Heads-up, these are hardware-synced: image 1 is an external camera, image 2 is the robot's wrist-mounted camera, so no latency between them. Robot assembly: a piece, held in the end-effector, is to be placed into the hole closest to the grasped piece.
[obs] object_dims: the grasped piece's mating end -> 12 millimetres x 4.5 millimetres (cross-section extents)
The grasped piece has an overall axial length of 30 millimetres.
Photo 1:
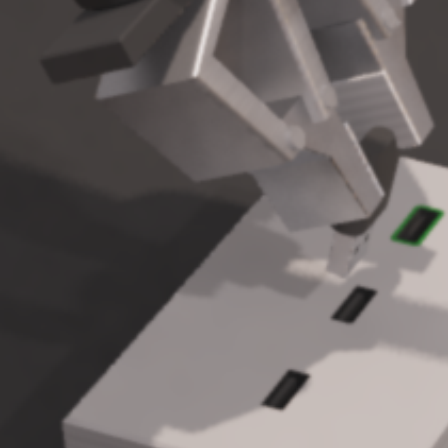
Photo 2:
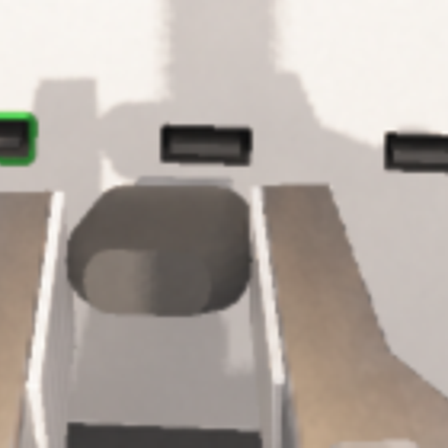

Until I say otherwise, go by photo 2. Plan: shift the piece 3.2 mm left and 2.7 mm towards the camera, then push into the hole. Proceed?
Not yet. That move goes the wrong way. Tilt the piece's tail end 6.9° right and 12.0° away from the camera, pivoting on its tip. Roll it 3.4° clockwise, as seen from its tail end. Shift the piece 3.2 mm right and 2.7 mm towards the camera. Then guide it straight in.

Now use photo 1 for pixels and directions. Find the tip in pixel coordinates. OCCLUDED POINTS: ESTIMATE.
(346, 262)

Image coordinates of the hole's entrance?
(354, 304)

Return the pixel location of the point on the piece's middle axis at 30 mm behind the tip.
(375, 142)

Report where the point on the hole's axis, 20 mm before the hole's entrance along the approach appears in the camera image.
(350, 226)

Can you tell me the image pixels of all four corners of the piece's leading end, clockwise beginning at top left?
(347, 245), (367, 252), (344, 279), (324, 271)

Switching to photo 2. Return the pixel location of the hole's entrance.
(206, 145)

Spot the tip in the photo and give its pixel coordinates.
(185, 196)

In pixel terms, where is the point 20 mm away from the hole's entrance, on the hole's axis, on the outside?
(213, 220)

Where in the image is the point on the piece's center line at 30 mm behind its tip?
(147, 281)

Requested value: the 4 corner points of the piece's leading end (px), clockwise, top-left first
(138, 175), (231, 177), (232, 218), (138, 215)

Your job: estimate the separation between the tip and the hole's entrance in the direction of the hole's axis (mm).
8.1 mm

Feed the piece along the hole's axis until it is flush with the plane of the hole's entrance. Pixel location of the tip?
(184, 167)

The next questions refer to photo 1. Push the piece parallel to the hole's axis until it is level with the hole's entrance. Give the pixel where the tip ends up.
(347, 293)

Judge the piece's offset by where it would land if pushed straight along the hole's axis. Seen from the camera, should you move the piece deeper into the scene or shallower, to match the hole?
Shallower
